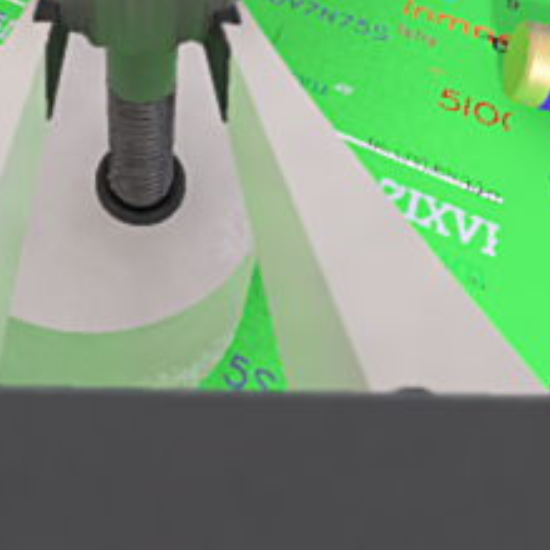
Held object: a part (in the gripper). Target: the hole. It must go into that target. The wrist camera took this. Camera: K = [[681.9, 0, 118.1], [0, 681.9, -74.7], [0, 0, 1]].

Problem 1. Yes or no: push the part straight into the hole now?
Yes. It's lined up and straight, so push it straight in.
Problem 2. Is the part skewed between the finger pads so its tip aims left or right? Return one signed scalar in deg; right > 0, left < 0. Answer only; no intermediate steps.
1
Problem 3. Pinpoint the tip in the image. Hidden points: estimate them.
(140, 178)
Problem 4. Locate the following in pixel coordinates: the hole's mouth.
(140, 178)
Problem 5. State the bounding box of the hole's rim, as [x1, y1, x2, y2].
[108, 150, 173, 209]
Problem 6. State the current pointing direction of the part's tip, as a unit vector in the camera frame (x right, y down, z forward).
[0.02, 0.79, 0.61]
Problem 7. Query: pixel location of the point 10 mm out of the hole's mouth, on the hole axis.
(141, 160)
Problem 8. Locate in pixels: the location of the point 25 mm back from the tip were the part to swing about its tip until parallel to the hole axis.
(142, 131)
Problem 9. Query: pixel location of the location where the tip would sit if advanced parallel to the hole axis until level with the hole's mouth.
(140, 178)
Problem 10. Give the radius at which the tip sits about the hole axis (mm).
0.1
